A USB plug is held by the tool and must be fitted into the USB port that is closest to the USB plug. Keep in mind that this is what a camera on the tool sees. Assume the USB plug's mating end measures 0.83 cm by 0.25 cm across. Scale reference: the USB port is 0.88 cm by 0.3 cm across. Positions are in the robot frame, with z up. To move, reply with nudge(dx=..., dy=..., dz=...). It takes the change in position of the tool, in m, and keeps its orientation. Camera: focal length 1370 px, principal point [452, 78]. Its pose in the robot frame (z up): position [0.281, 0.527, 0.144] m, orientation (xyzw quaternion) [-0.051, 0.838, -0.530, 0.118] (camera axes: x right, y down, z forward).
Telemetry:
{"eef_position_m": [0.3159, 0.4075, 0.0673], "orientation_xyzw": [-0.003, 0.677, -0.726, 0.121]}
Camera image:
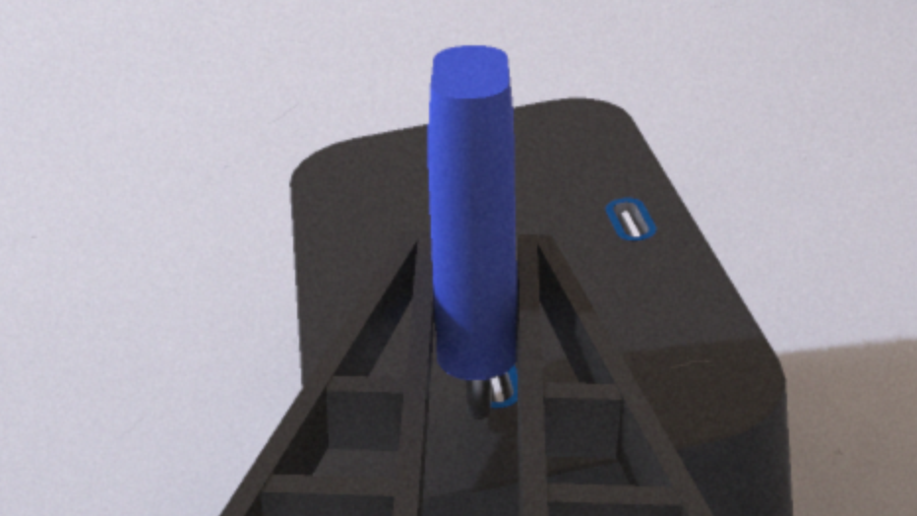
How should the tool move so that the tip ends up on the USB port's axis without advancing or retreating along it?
nudge(dx=-0.0005, dy=-0.0054, dz=0.0000)
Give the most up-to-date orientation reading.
[-0.003, 0.677, -0.726, 0.121]
